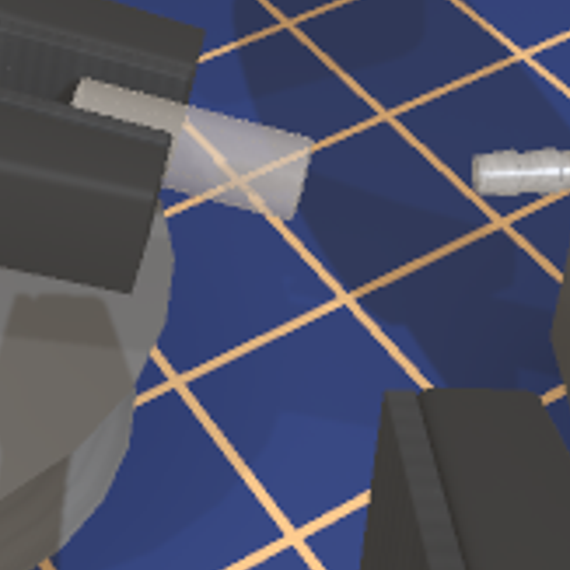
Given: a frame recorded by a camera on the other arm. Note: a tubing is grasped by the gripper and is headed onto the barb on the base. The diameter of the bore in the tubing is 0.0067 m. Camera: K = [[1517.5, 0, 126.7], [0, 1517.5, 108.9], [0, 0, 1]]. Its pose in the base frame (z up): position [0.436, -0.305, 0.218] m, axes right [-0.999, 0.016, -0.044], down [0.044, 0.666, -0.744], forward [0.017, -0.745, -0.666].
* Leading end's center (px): [301, 180]
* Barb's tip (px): [476, 174]
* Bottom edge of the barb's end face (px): [477, 193]
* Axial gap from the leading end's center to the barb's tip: 23.5 mm
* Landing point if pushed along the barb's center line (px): [483, 172]
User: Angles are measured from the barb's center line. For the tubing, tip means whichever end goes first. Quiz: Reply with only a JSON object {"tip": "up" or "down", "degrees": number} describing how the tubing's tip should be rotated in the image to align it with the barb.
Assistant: {"tip": "up", "degrees": 18}
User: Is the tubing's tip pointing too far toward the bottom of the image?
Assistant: Yes
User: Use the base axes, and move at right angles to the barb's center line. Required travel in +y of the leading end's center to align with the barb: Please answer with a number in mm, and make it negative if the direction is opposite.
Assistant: -3.2
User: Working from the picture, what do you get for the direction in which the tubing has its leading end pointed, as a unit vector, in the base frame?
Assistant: [-0.95, 0.24, -0.19]
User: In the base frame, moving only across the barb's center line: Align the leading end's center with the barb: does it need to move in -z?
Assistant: Yes
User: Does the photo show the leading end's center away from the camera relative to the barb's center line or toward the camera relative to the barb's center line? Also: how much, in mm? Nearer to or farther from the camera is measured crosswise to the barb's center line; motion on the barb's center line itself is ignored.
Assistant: Toward, 4.8 mm
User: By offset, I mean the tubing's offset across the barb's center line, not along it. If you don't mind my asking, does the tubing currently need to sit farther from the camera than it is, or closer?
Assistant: farther
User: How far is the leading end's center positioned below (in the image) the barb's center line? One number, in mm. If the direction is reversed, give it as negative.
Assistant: -0.3
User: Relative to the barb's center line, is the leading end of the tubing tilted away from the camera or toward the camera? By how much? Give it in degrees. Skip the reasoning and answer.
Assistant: Toward, 2°
